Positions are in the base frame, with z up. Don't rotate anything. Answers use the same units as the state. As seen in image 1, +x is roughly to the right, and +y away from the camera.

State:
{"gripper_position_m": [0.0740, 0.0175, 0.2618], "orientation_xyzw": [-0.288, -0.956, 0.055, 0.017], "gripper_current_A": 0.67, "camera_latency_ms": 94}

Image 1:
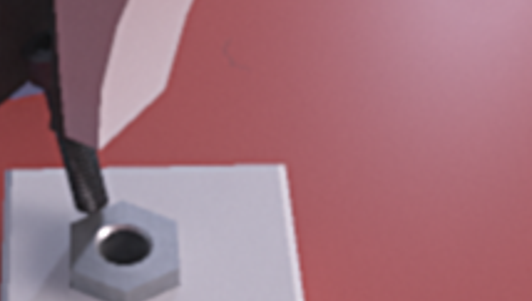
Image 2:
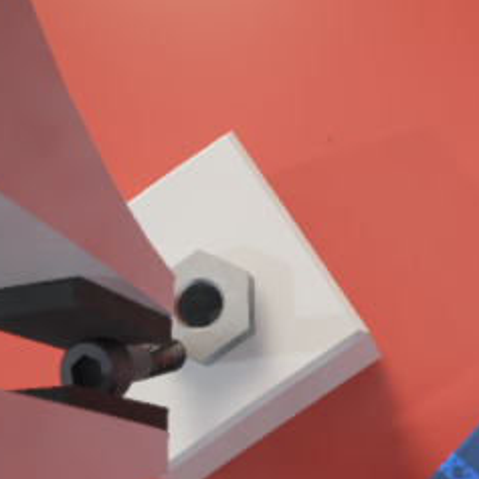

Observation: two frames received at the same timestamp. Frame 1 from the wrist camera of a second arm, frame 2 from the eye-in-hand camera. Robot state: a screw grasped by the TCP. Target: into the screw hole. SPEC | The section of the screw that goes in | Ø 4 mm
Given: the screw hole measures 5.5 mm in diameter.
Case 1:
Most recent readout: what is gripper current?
0.67 A

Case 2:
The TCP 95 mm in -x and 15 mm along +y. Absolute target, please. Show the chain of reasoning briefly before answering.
Now at [0.0740, 0.0175, 0.2618]
Move by [-0.0950, 0.0150, 0.0000]
x: 0.0740 - 0.0950 = -0.0210
y: 0.0175 + 0.0150 = 0.0325
z: 0.2618 + 0.0000 = 0.2618
So: [-0.0210, 0.0325, 0.2618]
